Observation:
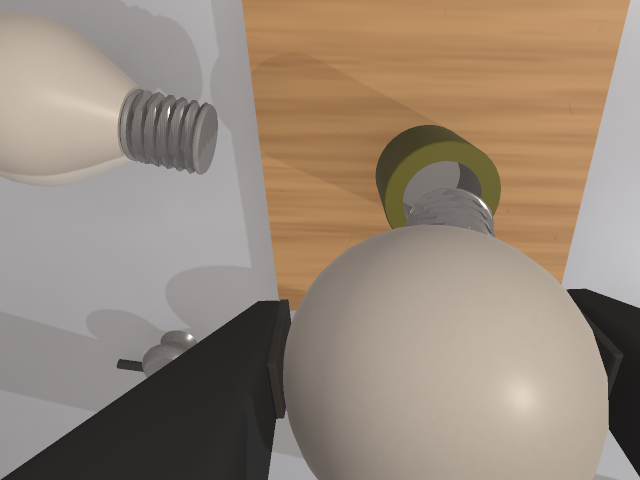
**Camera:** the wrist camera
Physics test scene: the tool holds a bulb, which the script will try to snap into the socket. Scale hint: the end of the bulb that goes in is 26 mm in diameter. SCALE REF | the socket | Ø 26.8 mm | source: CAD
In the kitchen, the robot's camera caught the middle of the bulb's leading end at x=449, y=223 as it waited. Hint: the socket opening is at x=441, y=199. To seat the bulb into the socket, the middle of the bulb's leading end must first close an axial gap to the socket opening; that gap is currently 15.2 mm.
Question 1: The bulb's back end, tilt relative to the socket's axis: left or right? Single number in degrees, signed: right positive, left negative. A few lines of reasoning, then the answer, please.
Leading end at x=449, y=223
50 mm back along its center line: x=433, y=336
If it were straight, that would be at x=515, y=322
The difference has a component of 72.9 px left
At about 4.92 px/mm, that's 72.9 / 4.92 = 14.8 mm
Its back end leans asin(14.8 / 50) = 17° that way, so its leading end points right
Answer: -17

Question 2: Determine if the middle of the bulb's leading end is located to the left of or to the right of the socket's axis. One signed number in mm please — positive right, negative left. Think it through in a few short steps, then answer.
Leading end at x=449, y=223, socket at x=441, y=199
Gap along the axis ≈ 15.2 mm
Pushed straight in, it lands at x=437, y=206
Its miss has a component of 3.1 px left
Scale that way ≈ 2.91 px/mm
Offset = 3.1 / 2.91 = 1.1 mm
Answer: -1.1

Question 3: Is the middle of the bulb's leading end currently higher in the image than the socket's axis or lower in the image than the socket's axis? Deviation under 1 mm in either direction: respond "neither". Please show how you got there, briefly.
Leading end at x=449, y=223, socket at x=441, y=199
Gap along the axis ≈ 15.2 mm
Pushed straight in, it lands at x=437, y=206
Its miss has a component of 7.0 px toward the bottom of the picture
Scale that way ≈ 2.74 px/mm
Offset = 7.0 / 2.74 = 2.6 mm
Answer: Lower

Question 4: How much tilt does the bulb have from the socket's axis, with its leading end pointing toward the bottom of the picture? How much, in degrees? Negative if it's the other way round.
-7

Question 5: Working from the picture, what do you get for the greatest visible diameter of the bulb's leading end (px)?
79

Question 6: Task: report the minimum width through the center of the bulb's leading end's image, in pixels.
65

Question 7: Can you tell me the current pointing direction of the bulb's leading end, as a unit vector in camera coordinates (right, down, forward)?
[0.33, -0.52, 0.79]
